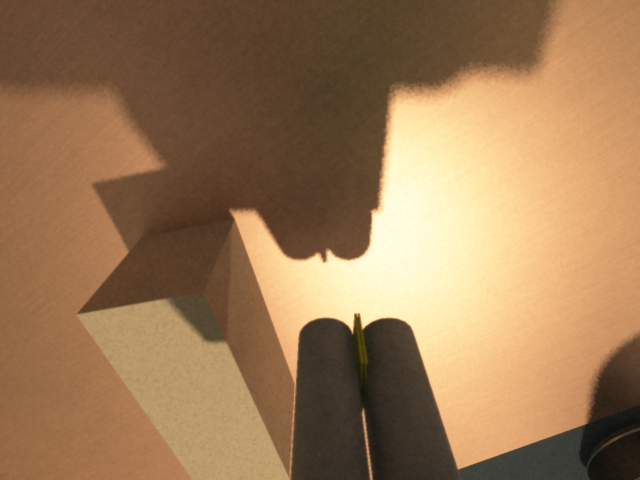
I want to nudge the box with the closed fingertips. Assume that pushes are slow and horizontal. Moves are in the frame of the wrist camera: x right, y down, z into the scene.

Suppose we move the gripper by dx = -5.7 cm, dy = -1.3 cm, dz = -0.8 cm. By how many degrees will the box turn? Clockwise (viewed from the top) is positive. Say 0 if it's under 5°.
-39

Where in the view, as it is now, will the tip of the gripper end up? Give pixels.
[110, 297]

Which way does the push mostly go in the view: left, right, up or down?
left

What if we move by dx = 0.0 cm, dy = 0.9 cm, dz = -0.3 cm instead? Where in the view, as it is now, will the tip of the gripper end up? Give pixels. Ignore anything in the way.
[356, 386]

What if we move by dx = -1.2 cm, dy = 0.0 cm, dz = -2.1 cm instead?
[301, 375]
